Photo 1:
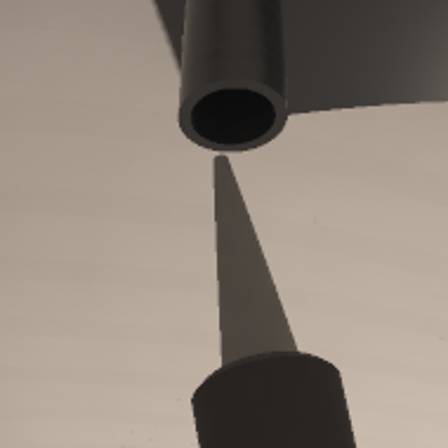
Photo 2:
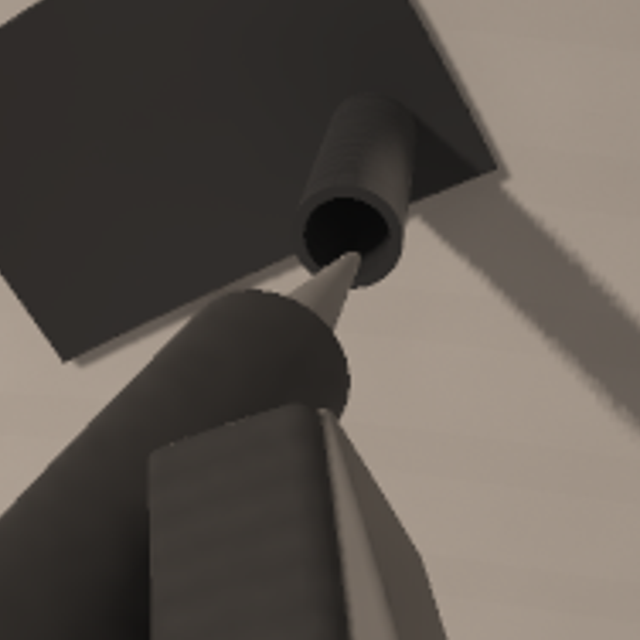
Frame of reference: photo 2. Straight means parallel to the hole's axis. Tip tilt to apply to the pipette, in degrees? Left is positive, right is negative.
+9°
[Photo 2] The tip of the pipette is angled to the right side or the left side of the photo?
It is angled to the right side.
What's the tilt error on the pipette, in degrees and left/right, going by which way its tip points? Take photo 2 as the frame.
9° right
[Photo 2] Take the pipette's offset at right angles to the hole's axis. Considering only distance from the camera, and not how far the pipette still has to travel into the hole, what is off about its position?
It is too close to the camera
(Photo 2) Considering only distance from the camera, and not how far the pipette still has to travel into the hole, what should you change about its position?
Move it farther from the camera
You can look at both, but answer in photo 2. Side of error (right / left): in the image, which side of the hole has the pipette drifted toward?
Right
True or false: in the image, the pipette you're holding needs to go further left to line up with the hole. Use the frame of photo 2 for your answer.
True
